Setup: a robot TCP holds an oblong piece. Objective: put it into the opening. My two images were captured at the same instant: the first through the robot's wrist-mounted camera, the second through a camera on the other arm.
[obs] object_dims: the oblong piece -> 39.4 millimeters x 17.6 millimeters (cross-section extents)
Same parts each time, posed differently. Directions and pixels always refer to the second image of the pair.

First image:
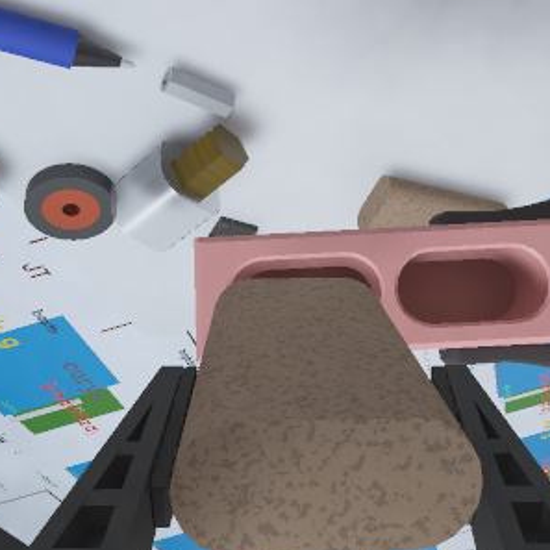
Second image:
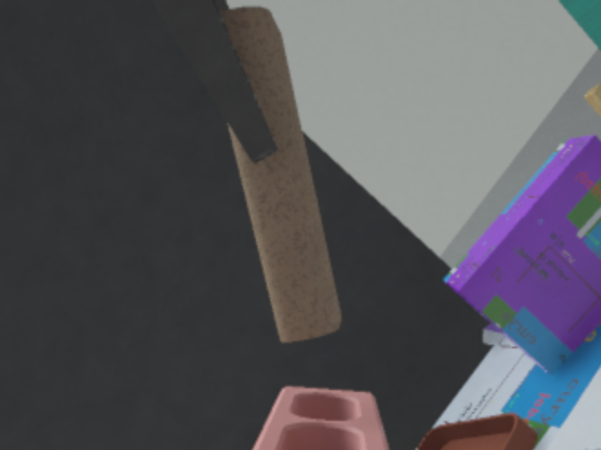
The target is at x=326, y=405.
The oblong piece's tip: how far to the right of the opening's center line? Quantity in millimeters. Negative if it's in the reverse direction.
-6
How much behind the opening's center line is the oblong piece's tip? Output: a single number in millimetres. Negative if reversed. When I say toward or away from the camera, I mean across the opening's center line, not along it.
2
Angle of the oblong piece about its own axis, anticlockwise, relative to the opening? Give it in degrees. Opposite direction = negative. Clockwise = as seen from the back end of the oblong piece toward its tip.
-3
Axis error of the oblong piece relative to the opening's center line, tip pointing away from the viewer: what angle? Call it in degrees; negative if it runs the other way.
3

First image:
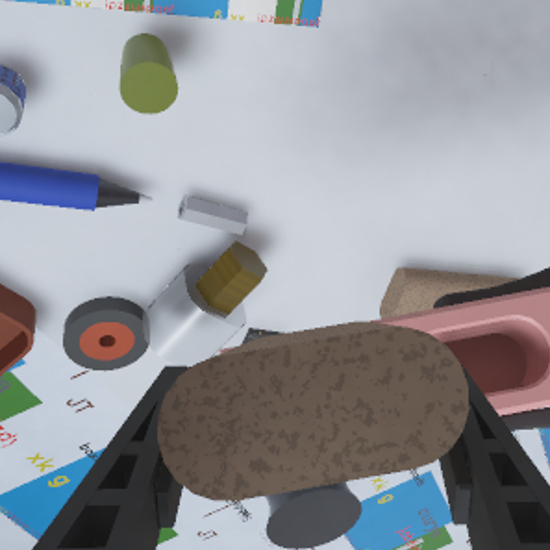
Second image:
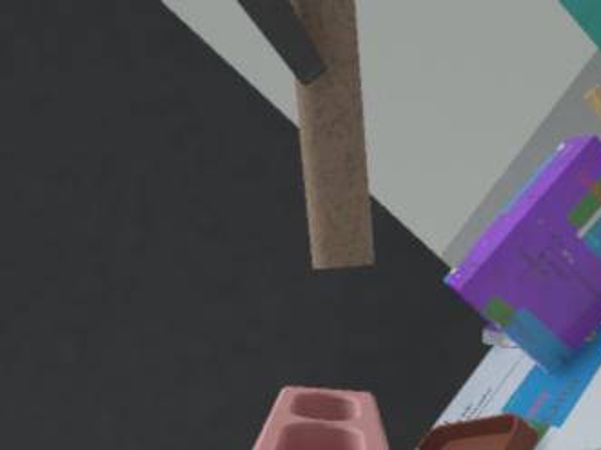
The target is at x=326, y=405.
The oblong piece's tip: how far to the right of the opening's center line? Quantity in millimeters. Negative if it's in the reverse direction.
3
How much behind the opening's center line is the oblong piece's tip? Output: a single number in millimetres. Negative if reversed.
0
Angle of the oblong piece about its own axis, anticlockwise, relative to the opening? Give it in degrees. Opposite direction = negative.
-1
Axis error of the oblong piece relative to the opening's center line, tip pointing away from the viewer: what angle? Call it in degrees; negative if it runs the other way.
2

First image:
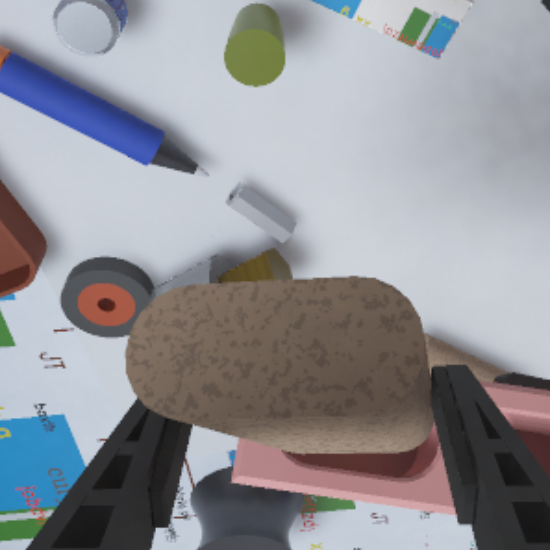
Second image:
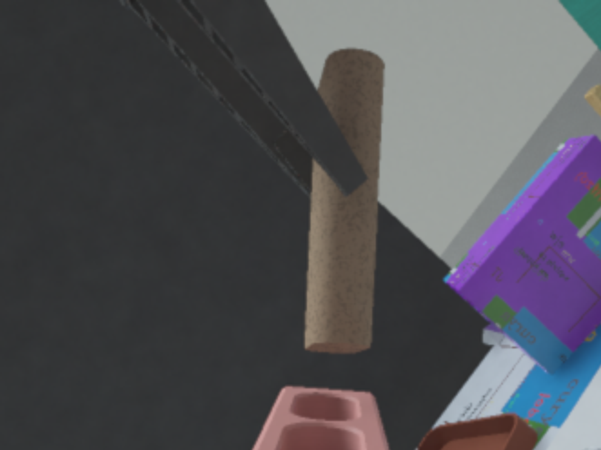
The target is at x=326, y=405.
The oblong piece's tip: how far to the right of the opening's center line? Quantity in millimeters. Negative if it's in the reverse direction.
2
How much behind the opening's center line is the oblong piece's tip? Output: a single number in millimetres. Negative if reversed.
4
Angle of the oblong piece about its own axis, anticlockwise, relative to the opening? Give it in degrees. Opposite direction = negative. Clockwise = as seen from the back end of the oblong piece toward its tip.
8
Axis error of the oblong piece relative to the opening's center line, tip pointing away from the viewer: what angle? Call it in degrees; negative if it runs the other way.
-11

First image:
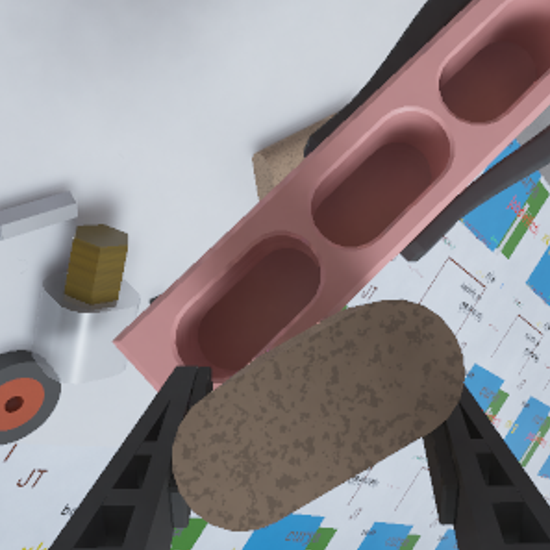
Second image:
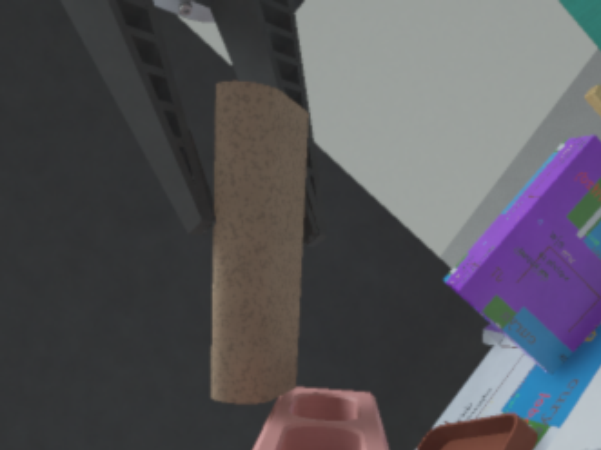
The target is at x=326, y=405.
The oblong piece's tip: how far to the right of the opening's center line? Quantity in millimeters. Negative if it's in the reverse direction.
-22
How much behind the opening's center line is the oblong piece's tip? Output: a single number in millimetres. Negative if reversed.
-1
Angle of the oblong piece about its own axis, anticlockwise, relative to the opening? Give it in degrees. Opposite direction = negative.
-15
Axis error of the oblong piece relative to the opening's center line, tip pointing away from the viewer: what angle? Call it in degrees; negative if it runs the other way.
0
